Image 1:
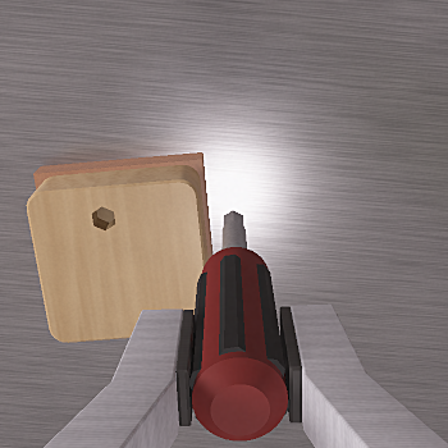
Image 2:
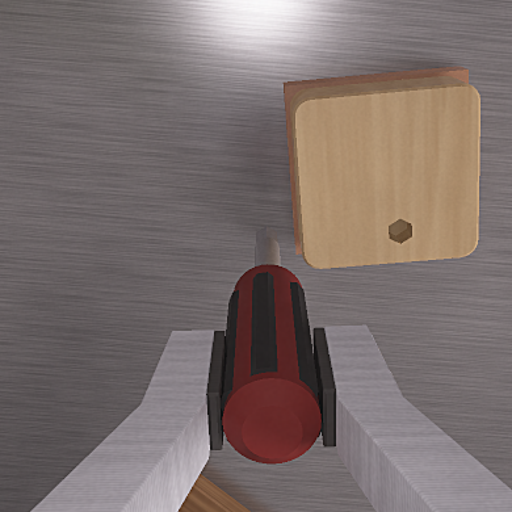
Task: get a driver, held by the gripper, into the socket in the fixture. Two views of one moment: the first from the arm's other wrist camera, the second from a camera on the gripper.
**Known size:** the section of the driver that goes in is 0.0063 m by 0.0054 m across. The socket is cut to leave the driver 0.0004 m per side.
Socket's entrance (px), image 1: (103, 218)
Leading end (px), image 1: (233, 220)
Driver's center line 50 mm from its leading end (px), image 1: (236, 291)
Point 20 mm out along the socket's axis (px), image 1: (91, 242)
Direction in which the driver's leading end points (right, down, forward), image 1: [0.01, -0.36, 0.93]
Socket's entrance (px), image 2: (400, 231)
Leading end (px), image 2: (266, 237)
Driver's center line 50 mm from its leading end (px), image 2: (268, 310)
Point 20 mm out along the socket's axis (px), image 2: (414, 255)
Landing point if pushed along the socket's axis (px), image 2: (266, 233)
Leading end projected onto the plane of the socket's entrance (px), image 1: (233, 216)
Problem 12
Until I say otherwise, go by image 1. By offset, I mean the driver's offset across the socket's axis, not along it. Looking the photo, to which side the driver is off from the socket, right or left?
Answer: Right
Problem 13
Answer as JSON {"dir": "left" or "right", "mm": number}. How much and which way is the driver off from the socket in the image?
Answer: {"dir": "right", "mm": 34.9}
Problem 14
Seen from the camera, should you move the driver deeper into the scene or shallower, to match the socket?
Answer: Deeper
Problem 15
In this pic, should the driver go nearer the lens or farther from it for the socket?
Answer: Farther
